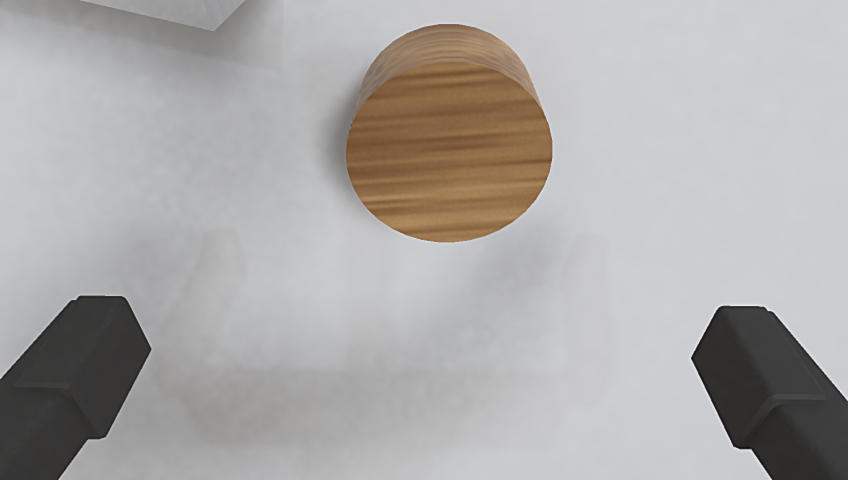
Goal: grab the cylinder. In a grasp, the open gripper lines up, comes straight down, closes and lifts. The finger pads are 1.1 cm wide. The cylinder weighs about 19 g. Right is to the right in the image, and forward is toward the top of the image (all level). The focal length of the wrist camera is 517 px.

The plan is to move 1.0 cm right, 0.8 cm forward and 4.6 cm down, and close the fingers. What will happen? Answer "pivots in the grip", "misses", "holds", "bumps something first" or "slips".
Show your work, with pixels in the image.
Open fingertips: [259, 143] and [674, 150]
Their height above the table: 1.4 cm
Way in: clear.
The fingers overlap it by 0.9 cm from their tips.
Width at the pads: 4.2 cm
Once gripped, the pads press on it head-on.
Weight: about 19 g
Center of mass: [447, 137], 0.1 cm horizontally from the middle of where it's gripped
The pads can hold that.
Answer: holds
